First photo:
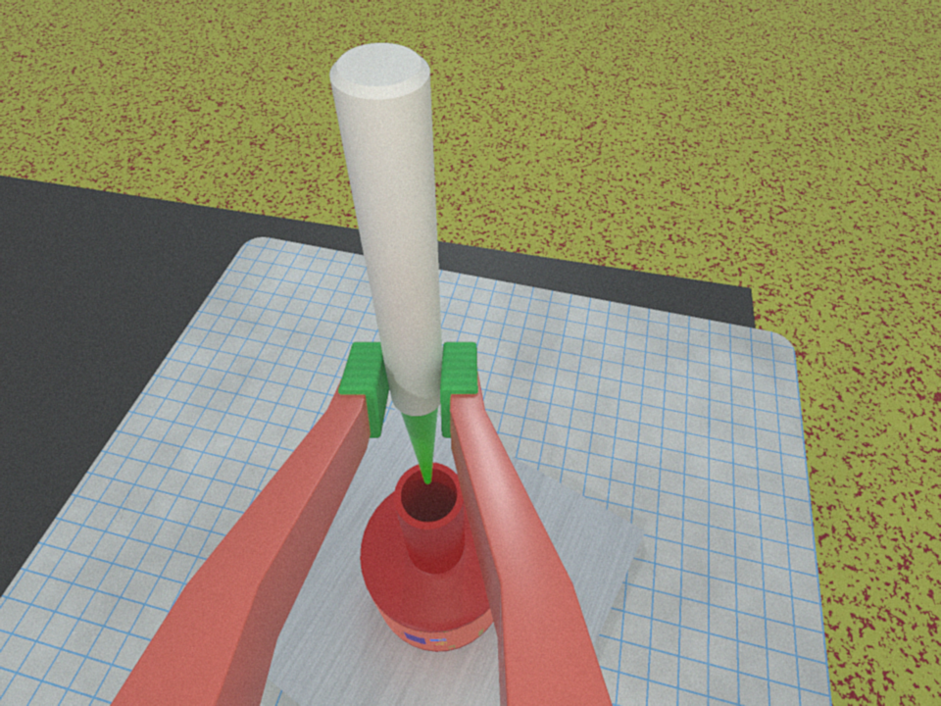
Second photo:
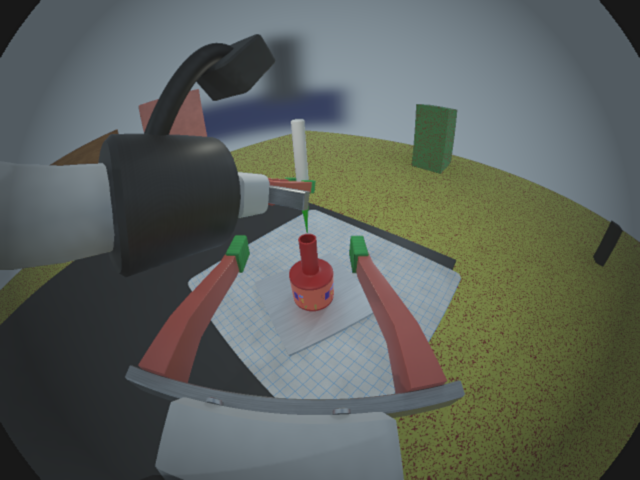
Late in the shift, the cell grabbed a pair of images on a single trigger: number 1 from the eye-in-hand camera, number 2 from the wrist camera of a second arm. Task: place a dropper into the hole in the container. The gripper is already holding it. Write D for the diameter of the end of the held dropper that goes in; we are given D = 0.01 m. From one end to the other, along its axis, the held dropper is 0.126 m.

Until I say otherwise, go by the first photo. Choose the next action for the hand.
It's lined up and straight, so slide it straight in.
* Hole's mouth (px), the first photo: (429, 494)
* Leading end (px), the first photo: (427, 480)
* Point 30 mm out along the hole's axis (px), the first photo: (423, 451)
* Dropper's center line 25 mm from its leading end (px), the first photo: (423, 442)
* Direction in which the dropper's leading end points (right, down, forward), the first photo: [-0.01, 0.58, 0.81]
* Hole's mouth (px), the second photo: (307, 238)
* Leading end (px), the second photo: (307, 232)
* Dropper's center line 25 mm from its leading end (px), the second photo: (305, 213)
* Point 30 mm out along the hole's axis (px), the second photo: (305, 216)
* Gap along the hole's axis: 7.9 mm
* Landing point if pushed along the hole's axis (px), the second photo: (307, 238)
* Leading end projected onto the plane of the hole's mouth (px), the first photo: (429, 490)
